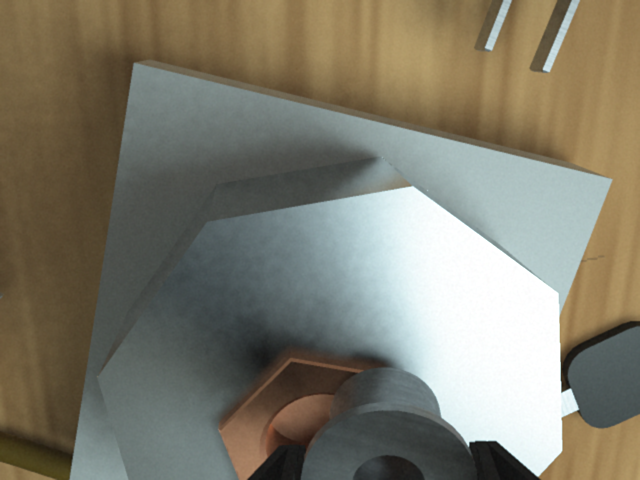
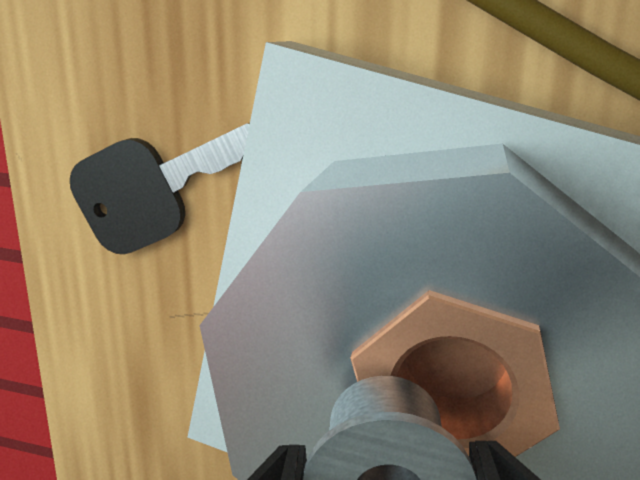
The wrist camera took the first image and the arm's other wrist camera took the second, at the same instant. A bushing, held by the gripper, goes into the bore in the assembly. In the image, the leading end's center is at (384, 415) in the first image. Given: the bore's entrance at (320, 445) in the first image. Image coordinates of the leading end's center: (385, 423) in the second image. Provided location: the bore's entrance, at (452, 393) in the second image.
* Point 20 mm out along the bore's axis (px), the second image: (447, 472)
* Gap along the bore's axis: 2 mm
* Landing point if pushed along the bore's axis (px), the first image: (382, 410)
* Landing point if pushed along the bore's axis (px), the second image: (386, 418)
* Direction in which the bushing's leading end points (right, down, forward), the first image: [0.07, -0.31, 0.95]

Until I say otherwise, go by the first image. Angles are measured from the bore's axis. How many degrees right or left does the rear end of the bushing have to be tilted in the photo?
9° right.

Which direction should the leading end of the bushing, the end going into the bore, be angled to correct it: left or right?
left
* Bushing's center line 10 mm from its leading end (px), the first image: (386, 453)
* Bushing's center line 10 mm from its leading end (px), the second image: (387, 462)

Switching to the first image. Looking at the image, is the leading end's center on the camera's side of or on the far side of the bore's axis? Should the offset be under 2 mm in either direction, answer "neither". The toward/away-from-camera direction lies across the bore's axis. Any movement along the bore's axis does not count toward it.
Camera's side

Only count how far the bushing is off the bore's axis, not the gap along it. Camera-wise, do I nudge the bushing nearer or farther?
farther
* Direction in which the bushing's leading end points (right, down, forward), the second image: [0.07, -0.31, 0.95]
